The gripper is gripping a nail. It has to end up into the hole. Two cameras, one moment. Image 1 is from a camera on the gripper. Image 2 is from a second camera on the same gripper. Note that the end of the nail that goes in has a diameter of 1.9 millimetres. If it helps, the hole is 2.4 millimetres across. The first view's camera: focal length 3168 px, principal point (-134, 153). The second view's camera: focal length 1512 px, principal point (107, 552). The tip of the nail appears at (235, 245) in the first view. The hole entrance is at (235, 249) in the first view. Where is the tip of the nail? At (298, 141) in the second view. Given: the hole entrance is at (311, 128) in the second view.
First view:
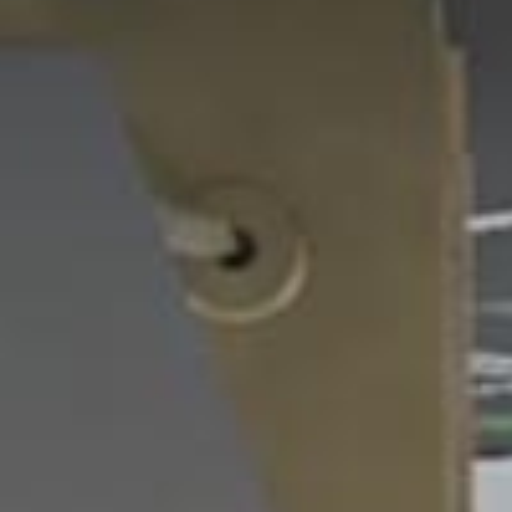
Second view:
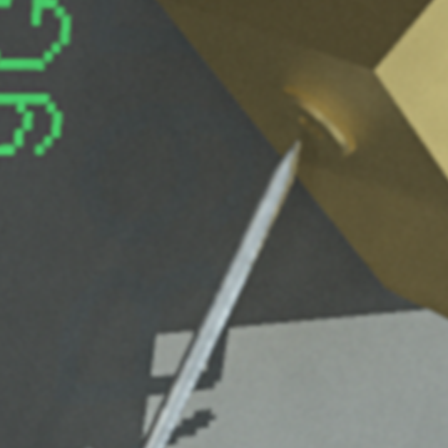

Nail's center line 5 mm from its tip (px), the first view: (194, 233)
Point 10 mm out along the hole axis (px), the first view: (217, 221)
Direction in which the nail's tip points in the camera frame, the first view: [0.51, 0.15, 0.85]
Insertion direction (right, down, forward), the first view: [0.20, 0.17, 0.96]
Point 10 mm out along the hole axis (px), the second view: (232, 222)
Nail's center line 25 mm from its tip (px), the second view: (166, 416)
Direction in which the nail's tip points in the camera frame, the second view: [0.42, -0.87, -0.24]
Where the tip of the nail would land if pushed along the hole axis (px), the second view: (310, 127)
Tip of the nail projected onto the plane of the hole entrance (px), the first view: (237, 249)
